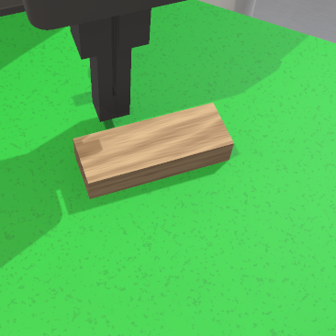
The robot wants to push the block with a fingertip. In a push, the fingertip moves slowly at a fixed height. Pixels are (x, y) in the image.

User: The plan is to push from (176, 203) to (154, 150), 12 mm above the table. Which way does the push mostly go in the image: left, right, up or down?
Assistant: up

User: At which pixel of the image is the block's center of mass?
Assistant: (152, 149)

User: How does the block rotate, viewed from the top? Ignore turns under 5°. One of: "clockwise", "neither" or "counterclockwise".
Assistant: neither
